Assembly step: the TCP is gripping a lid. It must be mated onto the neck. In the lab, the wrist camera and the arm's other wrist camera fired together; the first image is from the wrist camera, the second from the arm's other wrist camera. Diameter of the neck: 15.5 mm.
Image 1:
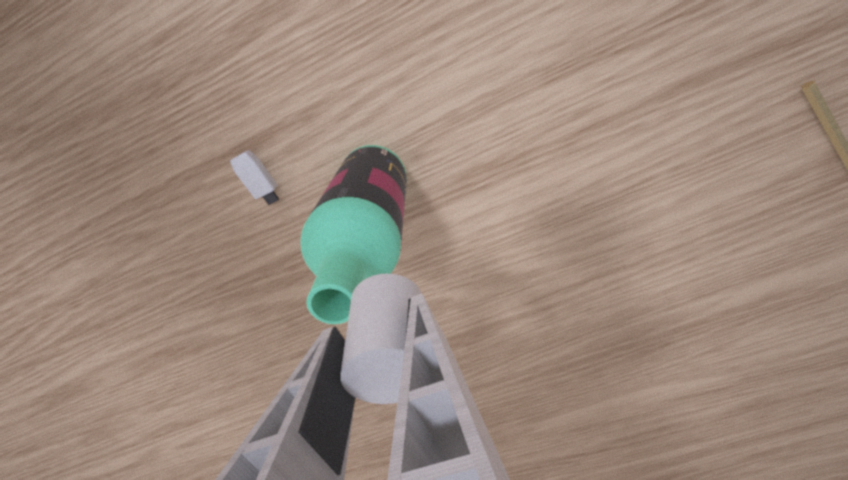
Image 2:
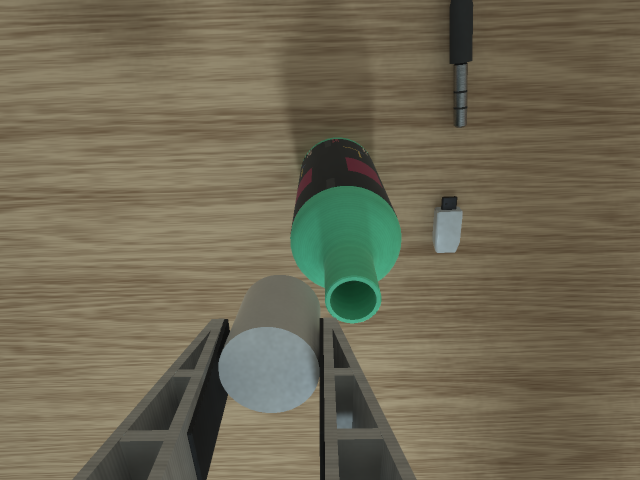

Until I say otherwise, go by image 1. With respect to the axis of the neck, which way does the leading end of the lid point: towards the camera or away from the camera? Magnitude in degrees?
5 deg towards

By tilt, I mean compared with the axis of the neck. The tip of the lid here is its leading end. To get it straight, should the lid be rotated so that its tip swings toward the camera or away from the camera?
Away from the camera

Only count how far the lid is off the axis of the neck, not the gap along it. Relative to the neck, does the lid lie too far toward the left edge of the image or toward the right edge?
It lies too far toward the right edge.

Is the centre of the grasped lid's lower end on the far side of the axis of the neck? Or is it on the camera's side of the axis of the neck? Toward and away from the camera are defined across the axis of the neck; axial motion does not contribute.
Camera's side

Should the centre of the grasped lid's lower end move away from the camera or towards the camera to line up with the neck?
Away

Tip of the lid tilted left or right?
Left
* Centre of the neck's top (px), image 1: [331, 305]
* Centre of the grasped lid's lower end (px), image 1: [387, 300]
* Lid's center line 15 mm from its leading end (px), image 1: [386, 341]
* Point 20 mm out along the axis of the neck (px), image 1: [316, 353]
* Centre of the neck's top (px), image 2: [353, 300]
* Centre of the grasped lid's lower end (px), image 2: [281, 310]
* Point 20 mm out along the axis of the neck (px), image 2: [359, 349]
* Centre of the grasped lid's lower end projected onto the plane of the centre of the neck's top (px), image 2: [283, 296]
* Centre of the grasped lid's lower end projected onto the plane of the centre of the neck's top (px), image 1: [389, 287]
